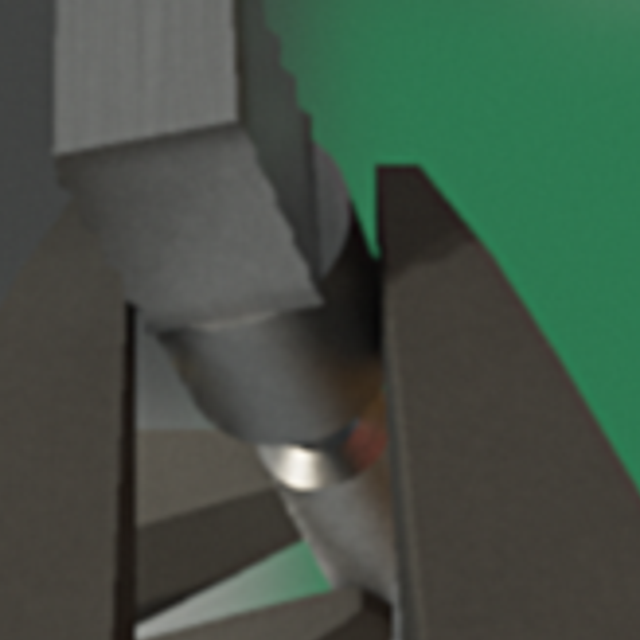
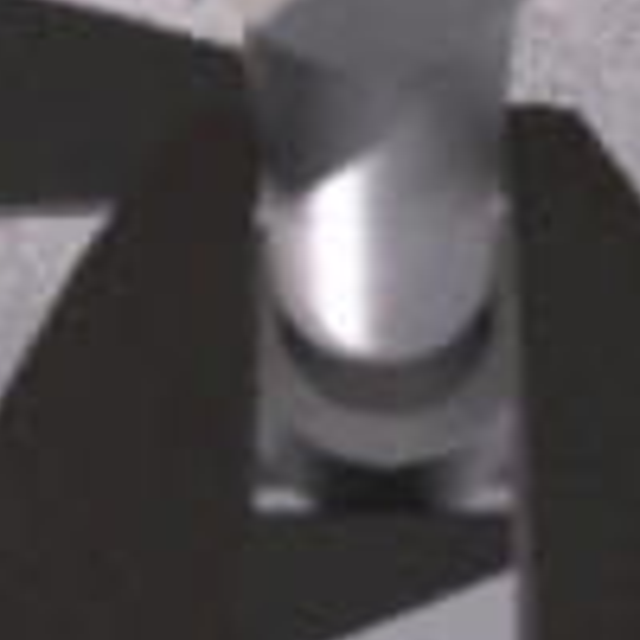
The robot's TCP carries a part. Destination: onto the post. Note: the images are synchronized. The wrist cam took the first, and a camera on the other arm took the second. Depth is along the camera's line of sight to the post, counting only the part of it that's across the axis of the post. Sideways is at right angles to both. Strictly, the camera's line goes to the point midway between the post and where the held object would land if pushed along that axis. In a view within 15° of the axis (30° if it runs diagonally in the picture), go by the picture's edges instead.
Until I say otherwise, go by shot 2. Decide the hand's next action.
It's lined up and straight, so slide it straight on.
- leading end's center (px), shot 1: [290, 348]
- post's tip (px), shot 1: [317, 412]
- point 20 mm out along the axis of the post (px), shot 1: [255, 281]
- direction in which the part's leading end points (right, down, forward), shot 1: [0.26, 0.54, 0.80]
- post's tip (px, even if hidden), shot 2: [381, 267]
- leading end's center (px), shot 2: [386, 310]
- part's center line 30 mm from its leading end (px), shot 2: [387, 432]
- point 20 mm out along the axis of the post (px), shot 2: [382, 358]
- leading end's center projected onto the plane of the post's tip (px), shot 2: [386, 262]
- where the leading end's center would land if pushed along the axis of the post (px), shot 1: [319, 409]
